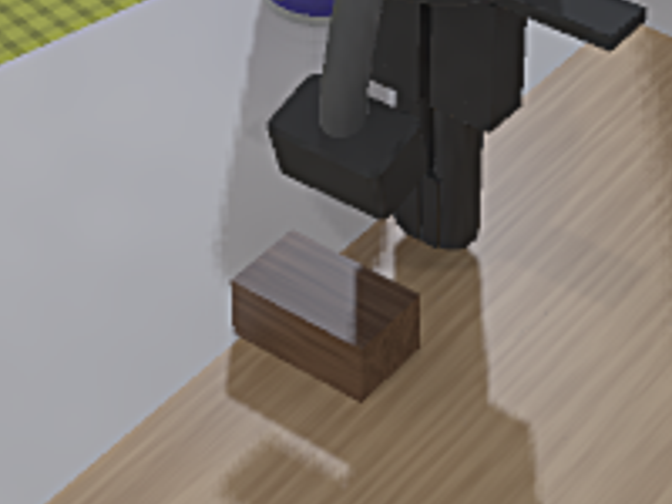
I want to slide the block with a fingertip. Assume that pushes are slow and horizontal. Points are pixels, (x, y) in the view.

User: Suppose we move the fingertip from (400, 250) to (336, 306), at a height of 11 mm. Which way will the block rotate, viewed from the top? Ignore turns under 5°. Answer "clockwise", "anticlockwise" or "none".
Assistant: none
